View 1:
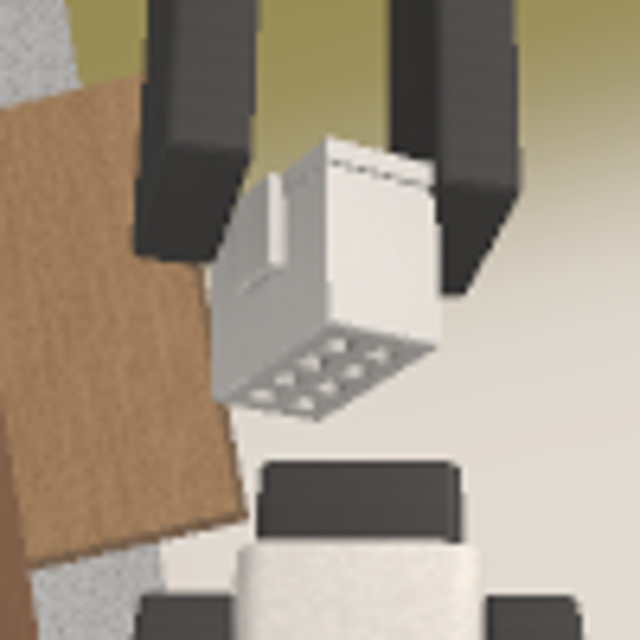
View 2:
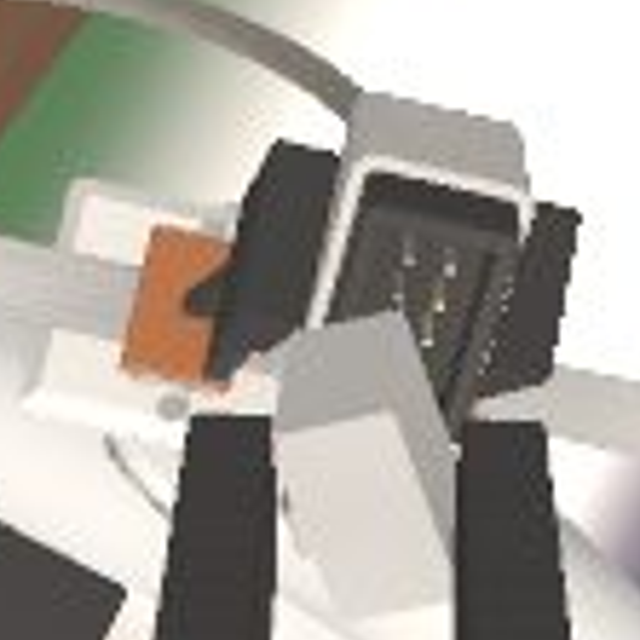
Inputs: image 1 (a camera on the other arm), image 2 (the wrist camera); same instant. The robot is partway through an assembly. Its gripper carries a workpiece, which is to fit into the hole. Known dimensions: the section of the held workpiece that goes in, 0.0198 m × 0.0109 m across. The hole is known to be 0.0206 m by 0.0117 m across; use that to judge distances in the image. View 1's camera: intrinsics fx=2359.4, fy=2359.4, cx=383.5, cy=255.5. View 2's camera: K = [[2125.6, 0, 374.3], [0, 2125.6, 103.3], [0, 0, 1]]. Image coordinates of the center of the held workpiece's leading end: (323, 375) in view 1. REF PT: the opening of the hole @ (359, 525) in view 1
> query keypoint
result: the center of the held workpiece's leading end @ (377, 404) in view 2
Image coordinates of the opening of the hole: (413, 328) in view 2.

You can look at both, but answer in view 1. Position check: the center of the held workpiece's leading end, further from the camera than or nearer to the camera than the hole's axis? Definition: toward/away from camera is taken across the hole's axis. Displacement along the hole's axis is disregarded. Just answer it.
Nearer
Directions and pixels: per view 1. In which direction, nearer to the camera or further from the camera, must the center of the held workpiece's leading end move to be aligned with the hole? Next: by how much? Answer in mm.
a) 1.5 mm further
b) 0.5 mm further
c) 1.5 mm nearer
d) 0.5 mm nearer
a
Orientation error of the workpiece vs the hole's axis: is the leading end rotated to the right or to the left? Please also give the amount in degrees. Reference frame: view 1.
Right, 2°
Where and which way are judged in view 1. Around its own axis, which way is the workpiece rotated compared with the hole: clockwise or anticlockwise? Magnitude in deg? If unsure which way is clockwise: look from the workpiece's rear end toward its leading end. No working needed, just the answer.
Anticlockwise, 31°
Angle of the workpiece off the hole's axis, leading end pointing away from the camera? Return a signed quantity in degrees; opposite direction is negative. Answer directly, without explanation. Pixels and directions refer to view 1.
+6
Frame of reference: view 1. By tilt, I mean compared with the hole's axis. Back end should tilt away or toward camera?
away
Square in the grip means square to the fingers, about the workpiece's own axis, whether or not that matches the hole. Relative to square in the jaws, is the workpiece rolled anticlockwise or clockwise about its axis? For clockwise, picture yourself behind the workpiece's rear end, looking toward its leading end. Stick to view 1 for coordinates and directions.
Anticlockwise
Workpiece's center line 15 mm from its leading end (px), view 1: (321, 216)
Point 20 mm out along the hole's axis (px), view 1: (361, 314)
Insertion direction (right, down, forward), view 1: [0.00, 0.86, -0.52]
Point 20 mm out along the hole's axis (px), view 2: (415, 438)
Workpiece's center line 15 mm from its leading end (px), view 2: (366, 509)
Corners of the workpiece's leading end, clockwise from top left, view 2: (288, 332), (402, 307), (463, 474), (353, 496)
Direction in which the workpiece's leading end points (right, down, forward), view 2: [0.07, -0.48, 0.87]
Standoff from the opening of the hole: 13.2 mm
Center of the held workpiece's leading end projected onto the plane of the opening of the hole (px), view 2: (378, 333)
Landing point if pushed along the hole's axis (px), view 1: (321, 517)
